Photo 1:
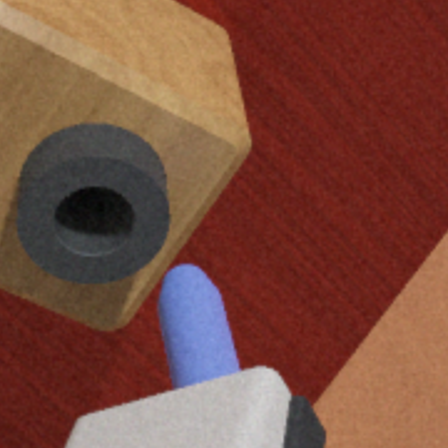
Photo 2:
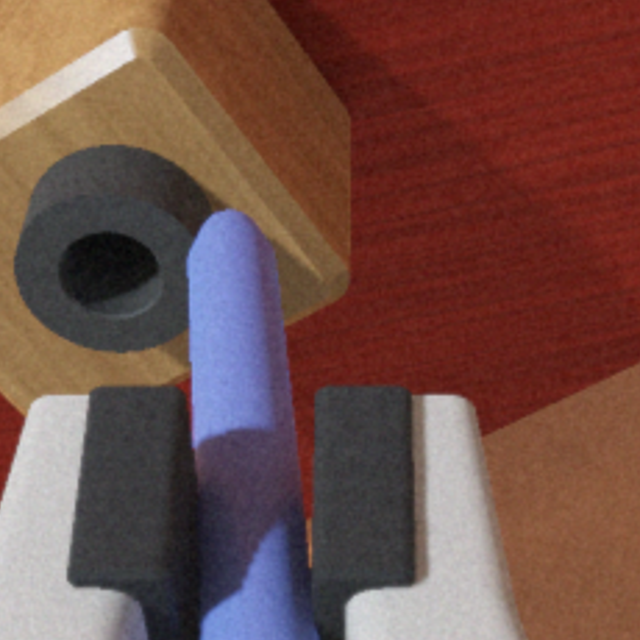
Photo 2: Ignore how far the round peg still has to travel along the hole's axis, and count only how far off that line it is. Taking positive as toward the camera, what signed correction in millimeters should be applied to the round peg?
-8 mm
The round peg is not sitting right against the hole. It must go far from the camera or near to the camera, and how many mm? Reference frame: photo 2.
Far from the camera, by 8 mm.
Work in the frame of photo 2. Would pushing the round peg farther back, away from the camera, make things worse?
No
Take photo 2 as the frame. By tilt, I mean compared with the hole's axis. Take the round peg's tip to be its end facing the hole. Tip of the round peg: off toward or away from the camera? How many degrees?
Away, 3°
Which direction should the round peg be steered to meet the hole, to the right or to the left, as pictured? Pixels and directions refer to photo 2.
It should be steered to the left.
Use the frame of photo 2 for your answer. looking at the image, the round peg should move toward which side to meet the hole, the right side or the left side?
the left side
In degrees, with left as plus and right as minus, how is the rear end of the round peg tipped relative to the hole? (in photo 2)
-5°
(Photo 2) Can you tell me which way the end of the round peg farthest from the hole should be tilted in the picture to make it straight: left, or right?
Left
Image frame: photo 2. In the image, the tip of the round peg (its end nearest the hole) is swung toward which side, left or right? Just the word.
left
